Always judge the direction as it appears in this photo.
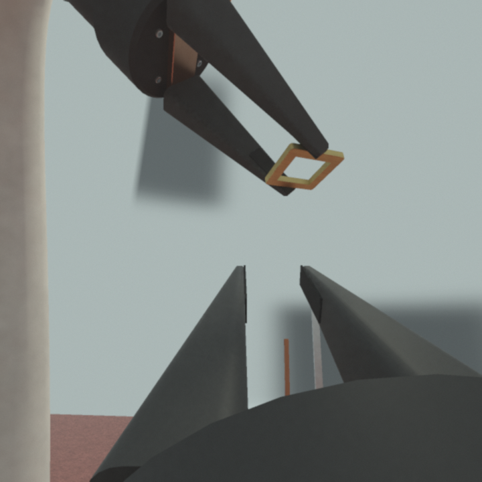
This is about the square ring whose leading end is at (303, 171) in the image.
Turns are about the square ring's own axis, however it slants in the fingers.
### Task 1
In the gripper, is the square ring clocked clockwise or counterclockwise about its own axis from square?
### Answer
clockwise
